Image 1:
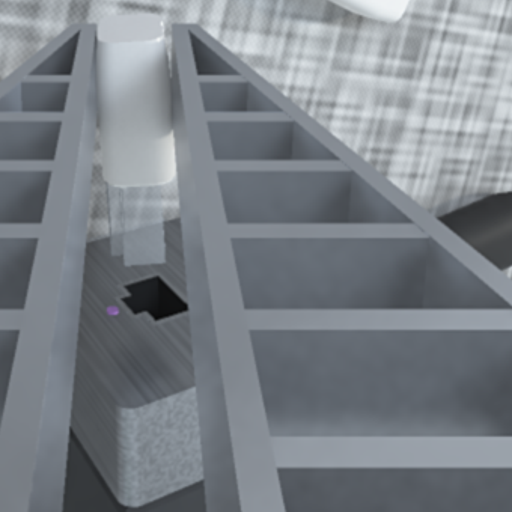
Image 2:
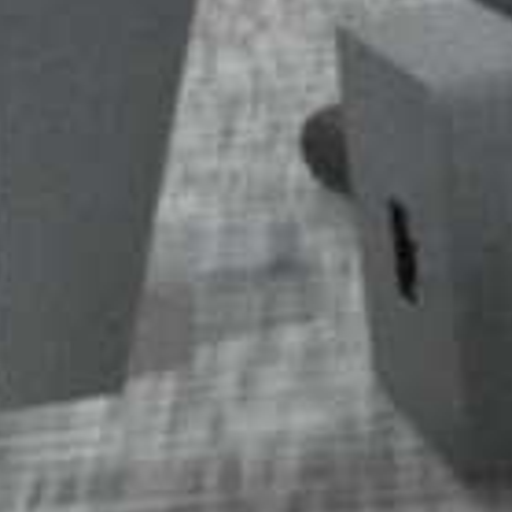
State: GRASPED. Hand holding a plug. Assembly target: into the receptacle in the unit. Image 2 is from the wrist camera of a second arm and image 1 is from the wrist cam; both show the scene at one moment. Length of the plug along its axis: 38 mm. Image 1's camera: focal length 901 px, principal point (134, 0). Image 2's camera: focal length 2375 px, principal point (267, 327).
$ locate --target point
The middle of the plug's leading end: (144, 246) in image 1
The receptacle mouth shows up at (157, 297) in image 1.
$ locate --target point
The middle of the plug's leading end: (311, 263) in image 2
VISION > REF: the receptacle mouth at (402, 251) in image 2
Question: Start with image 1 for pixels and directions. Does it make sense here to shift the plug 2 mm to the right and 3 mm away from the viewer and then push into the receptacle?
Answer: No. Tilt the plug's tail end 2° to the right, pivoting on its tip. Twist it 27° anticlockwise, as seen from its tail end. Then make that move, and push it straight in.
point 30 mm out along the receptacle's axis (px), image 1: (154, 136)
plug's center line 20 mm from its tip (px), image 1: (137, 136)
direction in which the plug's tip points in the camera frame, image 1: [0.06, 0.96, 0.27]
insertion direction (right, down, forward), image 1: [0.02, 0.97, 0.25]
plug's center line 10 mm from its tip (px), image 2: (226, 281)
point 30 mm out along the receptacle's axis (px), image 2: (148, 301)
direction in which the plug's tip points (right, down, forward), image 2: [0.95, -0.20, 0.23]
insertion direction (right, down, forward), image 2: [0.96, -0.19, 0.19]
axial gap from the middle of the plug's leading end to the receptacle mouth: 12 mm
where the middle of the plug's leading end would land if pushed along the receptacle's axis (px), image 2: (409, 244)
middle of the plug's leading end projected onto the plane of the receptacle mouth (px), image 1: (145, 307)
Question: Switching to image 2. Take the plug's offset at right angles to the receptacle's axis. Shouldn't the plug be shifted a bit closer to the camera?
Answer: No
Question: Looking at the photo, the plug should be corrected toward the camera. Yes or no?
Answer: No
